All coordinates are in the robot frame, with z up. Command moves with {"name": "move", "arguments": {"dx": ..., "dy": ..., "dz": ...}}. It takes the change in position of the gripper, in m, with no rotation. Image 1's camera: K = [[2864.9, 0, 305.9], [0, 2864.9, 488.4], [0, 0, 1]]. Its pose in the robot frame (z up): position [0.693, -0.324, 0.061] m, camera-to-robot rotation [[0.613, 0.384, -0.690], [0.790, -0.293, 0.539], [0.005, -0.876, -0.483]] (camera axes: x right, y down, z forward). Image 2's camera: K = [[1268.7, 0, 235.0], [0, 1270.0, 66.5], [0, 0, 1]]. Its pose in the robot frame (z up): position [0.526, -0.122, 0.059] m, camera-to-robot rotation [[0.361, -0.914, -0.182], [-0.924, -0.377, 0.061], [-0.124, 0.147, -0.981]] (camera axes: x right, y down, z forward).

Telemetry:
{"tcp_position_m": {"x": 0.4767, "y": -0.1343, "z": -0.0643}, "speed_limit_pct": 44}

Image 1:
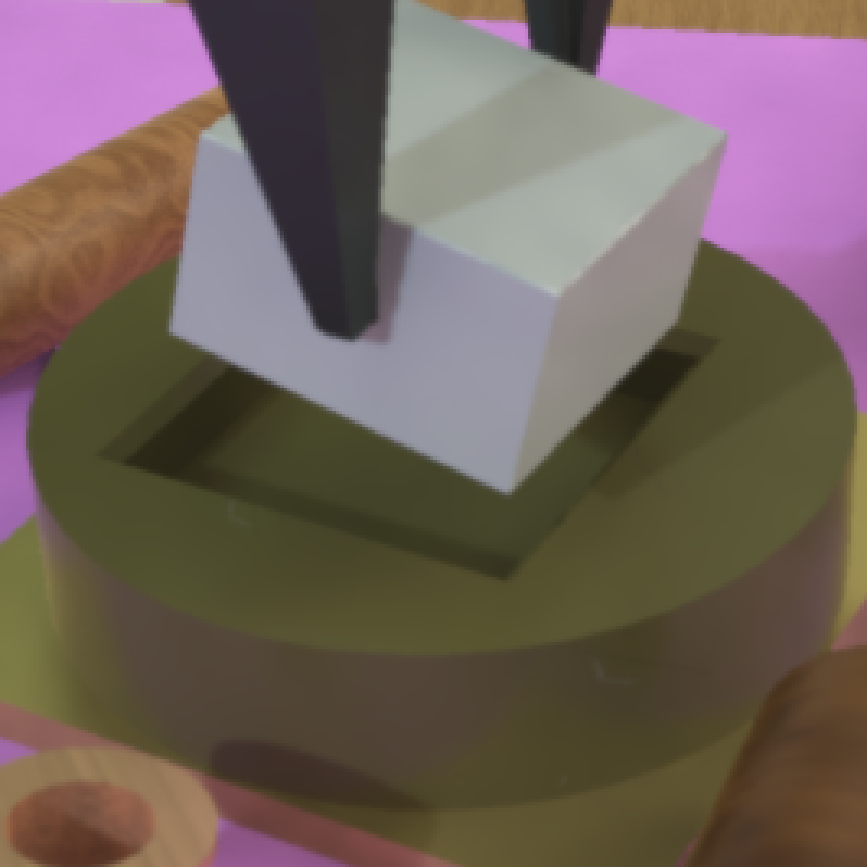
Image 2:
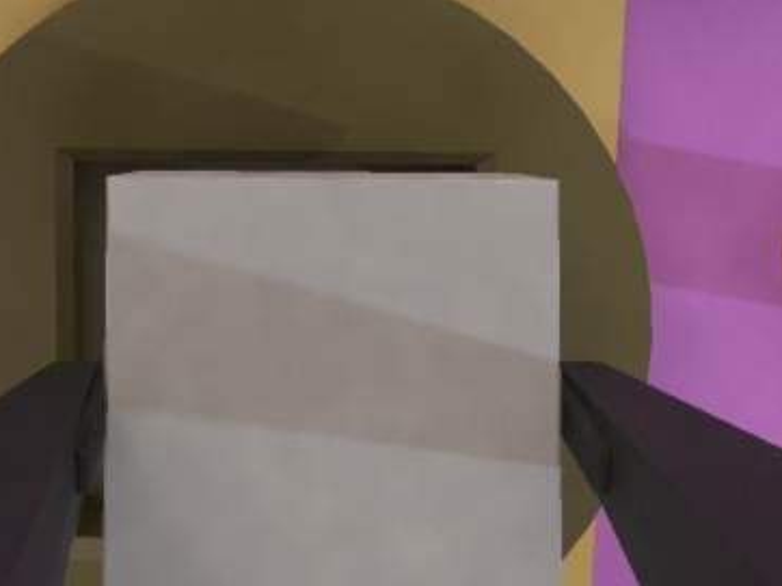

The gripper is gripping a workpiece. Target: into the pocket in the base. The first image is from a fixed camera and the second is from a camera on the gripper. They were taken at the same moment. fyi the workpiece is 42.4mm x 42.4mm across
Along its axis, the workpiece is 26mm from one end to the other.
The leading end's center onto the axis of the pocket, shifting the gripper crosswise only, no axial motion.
{"name": "move", "arguments": {"dx": -0.0075, "dy": 0.0033, "dz": 0.0007}}

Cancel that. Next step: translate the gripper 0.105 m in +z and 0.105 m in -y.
{"name": "move", "arguments": {"dx": 0.0000, "dy": -0.1050, "dz": 0.1050}}
